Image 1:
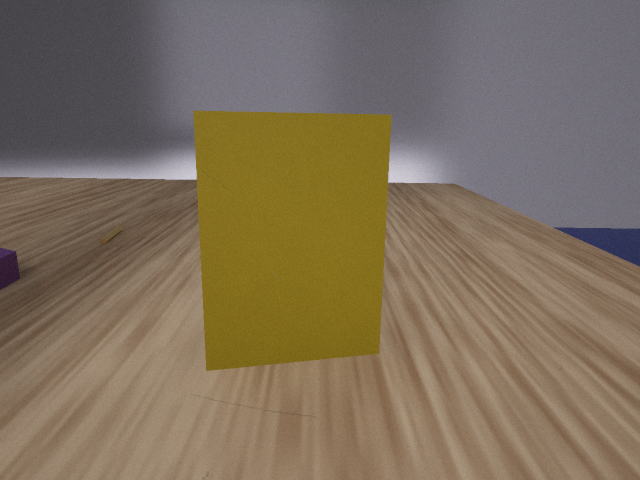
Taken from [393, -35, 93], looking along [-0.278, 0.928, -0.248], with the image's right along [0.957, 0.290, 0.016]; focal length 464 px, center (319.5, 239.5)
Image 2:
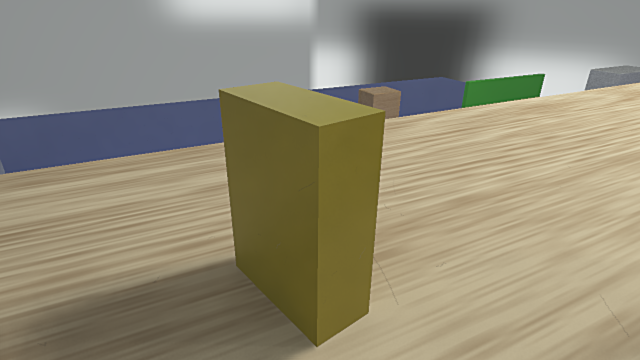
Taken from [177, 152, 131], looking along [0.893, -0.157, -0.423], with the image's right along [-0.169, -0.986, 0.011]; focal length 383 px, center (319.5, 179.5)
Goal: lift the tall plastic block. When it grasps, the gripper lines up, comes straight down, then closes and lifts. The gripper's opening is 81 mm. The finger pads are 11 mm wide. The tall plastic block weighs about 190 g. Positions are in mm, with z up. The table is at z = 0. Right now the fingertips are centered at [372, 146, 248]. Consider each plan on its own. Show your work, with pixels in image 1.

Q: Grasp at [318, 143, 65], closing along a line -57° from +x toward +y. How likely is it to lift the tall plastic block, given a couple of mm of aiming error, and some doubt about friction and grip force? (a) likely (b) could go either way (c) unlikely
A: Open fingertips: [255, 177] and [290, 206]
Their height above the table: 65 mm
Way in: clear.
The fingers overlap it by 30 mm from their tips.
Width at the pads: 34 mm
Once gripped, the pads press on it head-on.
Weight: about 190 g
Center of mass: [290, 236], 6 mm horizontally from the middle of where it's gripped
The pads can hold that.
Answer: a

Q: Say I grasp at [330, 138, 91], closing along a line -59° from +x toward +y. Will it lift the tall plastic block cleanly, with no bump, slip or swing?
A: Open fingertips: [276, 125] and [318, 128]
Their height above the table: 91 mm
Way in: clear.
The fingers overlap it by 5 mm from their tips.
Width at the pads: 30 mm
Once gripped, the pads press on it head-on.
Weight: about 190 g
Center of mass: [290, 236], 2 mm horizontally from the middle of where it's gripped
The pads can hold that.
Answer: Yes

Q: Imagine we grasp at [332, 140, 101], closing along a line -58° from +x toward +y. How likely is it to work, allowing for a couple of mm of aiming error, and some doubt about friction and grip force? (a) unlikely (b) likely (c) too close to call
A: Open fingertips: [282, 103] and [333, 94]
Their height above the table: 101 mm
Way in: clear.
Between the pads: nothing. They close 5 mm short of it.
Answer: a

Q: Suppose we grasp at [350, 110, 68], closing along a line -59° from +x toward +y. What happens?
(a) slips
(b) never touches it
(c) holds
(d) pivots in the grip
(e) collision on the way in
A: Open fingertips: [298, 183] and [364, 226]
Their height above the table: 68 mm
Way in: a finger hits the tall plastic block at [284, 114].
Answer: e
